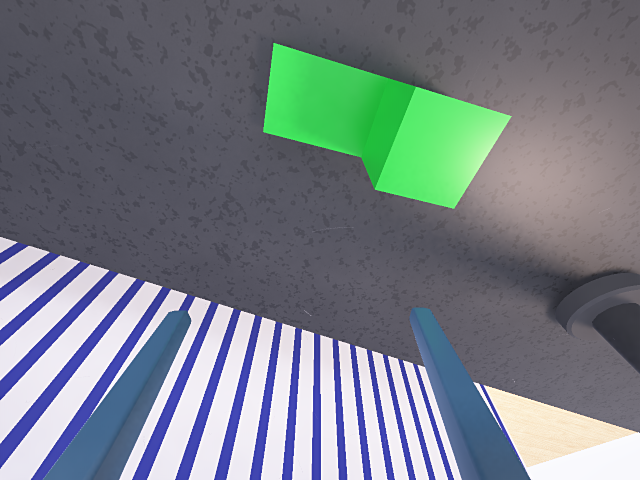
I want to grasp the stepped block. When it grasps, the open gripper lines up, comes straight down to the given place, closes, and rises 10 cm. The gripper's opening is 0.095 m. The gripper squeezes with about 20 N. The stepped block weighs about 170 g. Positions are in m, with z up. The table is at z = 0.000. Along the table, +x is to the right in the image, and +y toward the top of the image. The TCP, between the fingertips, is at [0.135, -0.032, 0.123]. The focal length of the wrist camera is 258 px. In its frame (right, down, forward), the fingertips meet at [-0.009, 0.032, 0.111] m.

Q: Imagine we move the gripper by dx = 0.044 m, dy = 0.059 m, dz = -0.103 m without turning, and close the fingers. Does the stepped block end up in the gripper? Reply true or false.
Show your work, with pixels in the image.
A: Open fingertips: [300, 120] and [452, 117]
Their height above the table: 0.020 m
Way in: a finger hits the stepped block at [495, 128].
Answer: false
